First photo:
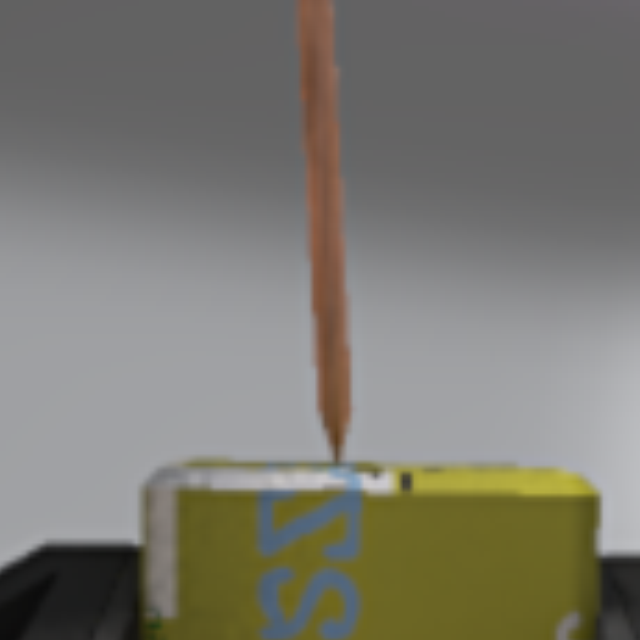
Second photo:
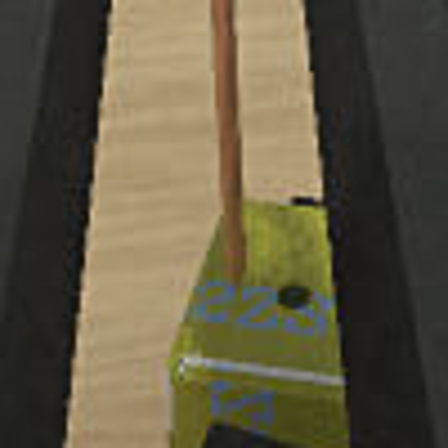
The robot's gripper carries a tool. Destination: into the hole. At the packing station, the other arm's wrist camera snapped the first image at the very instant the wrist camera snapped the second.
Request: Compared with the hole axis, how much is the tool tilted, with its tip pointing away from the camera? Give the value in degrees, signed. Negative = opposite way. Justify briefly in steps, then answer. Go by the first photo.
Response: Tip at (337, 461)
20 mm back along its center line: (319, 96)
If it were straight, that would be at (339, 95)
The difference has a component of 0.8 px further from the camera
At about 2.6 px/mm, that's 0.8 / 2.6 = 0.3 mm
Its rear end leans asin(0.3 / 20) = 1° that way, so its tip points nearer to the camera
Answer: -1

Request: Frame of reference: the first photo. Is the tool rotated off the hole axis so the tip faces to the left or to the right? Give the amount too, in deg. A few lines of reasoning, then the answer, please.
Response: Tip at (337, 461)
20 mm back along its center line: (319, 96)
If it were straight, that would be at (339, 95)
The difference has a component of 20.7 px to the left
At about 18.03 px/mm, that's 20.7 / 18.03 = 1.1 mm
Its rear end leans asin(1.1 / 20) = 3° that way, so its tip points to the right
Answer: Right, 3°

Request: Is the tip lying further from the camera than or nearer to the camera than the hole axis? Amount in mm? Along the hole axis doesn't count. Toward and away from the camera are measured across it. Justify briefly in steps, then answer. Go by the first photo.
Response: The first photo: tip at (337, 461), hole at (350, 467)
The second photo: tip at (236, 290), hole at (293, 294)
Let g be the gap along the axis, d the offset away from the first photo's camera, and s the offset to the right in the first photo
s ≈ -0.7 mm
In the first photo it looks 0.3 mm out along the axis: 1.0 g + 0.03 d = 0.3
In the second photo it looks -4.9 mm across the axis (right is positive): -0.98 d + 0.2 s = -4.9
Solving: g = 0.2 mm, d = 4.9 mm
Answer: Further, 4.9 mm
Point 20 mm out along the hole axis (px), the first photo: (353, 86)
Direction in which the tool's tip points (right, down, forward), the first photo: [0.04, 0.98, 0.20]
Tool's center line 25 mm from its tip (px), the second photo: (225, 56)
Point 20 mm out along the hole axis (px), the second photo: (294, 102)
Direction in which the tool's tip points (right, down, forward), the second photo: [0.02, 0.88, 0.47]
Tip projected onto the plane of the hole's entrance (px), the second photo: (236, 291)
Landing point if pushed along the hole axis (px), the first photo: (337, 464)

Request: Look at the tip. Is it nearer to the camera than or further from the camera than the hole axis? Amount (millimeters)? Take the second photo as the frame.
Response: Further, 0.4 mm
